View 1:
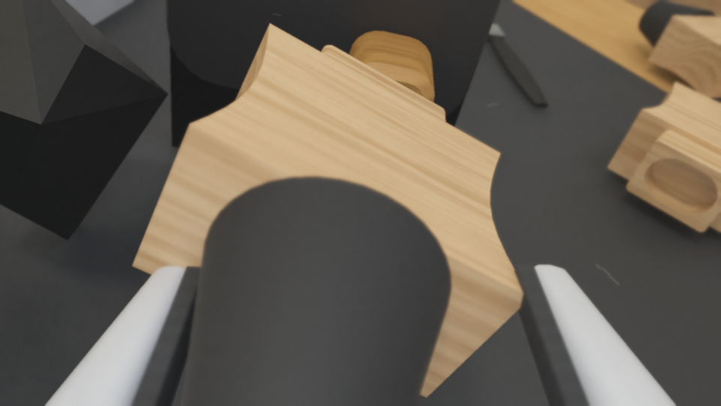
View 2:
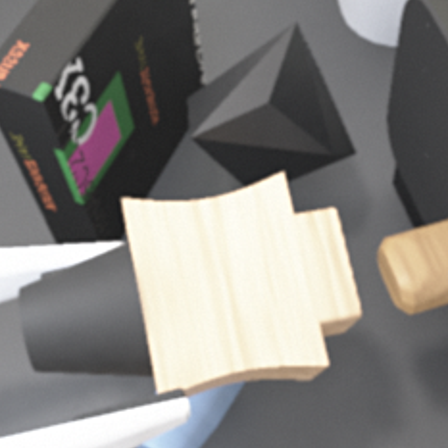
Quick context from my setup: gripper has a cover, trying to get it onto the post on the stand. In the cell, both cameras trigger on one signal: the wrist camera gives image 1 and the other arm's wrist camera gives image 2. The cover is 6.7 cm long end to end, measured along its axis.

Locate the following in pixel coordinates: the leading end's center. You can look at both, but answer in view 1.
(362, 119)
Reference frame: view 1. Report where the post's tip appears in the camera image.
(388, 99)
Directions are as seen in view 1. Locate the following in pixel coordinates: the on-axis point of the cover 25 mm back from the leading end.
(345, 194)
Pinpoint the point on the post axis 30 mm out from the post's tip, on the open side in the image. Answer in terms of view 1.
(383, 196)
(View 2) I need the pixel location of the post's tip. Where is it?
(389, 278)
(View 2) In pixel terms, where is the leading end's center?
(339, 272)
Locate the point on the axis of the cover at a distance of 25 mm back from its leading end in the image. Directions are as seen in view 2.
(228, 292)
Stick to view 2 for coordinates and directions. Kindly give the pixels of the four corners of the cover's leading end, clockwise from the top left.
(335, 206), (362, 316), (343, 333), (319, 233)
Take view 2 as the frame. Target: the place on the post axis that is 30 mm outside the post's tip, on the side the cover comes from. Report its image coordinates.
(257, 316)
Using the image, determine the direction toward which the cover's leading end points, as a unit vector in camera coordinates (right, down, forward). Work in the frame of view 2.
[0.97, -0.18, 0.15]
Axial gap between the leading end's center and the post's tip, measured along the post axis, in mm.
9.8 mm
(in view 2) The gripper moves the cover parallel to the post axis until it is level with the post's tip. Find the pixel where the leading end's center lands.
(382, 260)
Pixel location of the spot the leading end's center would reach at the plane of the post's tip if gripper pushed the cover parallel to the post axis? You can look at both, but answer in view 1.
(365, 92)
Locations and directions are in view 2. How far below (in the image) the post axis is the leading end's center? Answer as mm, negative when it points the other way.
-4.3
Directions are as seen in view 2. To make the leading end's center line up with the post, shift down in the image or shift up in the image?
Down
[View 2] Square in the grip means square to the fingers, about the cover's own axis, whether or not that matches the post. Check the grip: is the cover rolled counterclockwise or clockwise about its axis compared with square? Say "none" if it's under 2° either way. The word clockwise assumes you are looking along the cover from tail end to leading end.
Clockwise
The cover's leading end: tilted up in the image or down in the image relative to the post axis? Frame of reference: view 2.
Down
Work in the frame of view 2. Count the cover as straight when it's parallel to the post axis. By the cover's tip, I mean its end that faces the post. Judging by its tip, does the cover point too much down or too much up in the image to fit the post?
down
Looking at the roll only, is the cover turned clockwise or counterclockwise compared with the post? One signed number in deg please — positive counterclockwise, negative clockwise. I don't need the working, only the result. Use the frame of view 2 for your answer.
-17
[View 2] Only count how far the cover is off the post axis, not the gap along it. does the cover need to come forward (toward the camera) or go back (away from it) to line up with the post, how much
forward, 1.7 mm
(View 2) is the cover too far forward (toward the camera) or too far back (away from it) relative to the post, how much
too far back, 1.7 mm
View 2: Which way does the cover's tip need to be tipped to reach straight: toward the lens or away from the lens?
Toward the lens, by 3°.
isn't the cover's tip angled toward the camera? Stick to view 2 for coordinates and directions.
no
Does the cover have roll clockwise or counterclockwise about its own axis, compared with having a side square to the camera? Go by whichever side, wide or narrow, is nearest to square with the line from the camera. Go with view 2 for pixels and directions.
Counterclockwise
